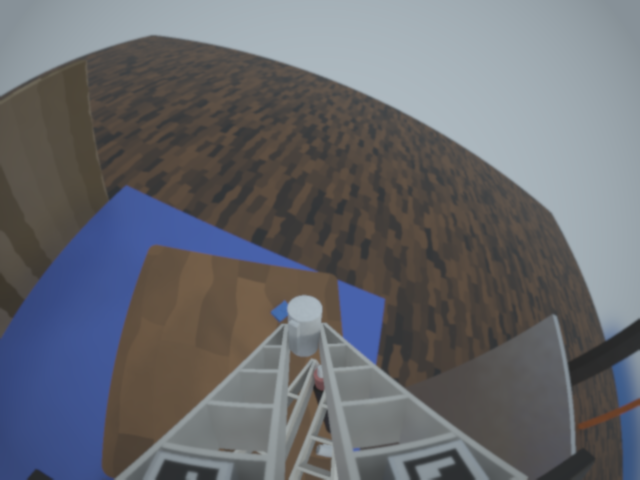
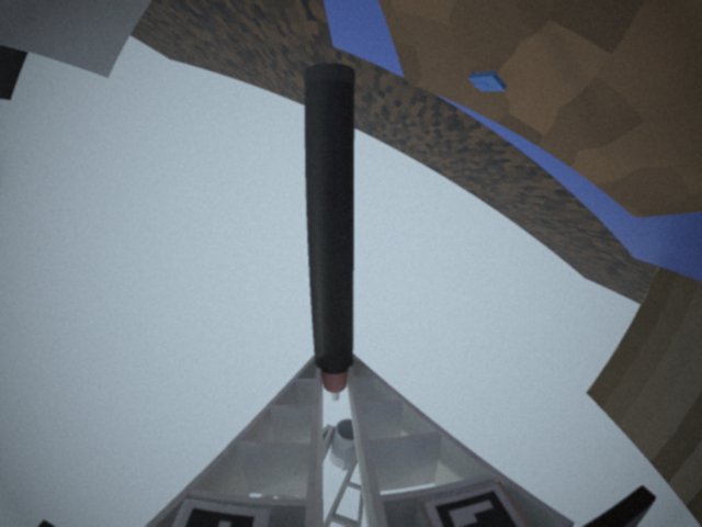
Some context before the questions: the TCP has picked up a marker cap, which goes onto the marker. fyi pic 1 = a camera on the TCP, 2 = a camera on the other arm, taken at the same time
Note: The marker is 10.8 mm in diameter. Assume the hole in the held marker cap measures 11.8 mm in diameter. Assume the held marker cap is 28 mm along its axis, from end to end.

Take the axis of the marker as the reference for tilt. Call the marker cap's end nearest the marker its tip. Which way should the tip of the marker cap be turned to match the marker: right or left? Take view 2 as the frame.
Left
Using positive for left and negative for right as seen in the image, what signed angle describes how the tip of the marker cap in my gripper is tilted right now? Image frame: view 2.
-8°
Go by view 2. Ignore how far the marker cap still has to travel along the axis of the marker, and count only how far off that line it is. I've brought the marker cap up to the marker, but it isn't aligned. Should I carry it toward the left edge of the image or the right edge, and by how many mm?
The left edge, 6 mm
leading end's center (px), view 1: (303, 344)
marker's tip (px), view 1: (320, 367)
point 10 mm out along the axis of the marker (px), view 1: (318, 358)
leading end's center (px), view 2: (349, 429)
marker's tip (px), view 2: (335, 398)
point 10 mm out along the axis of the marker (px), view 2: (336, 413)
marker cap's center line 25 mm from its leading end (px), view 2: (342, 454)
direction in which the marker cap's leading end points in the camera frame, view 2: [0.15, -0.91, -0.39]
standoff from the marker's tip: 22 mm
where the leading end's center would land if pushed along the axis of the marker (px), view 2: (349, 399)
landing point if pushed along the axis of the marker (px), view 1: (309, 365)
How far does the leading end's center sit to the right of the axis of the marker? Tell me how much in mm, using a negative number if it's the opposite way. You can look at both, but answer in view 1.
-6
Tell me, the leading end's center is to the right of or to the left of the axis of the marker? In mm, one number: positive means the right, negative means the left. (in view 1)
-6
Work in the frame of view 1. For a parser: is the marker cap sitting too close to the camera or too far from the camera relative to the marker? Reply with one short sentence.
It is too far from the camera.
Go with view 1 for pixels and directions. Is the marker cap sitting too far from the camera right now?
Yes
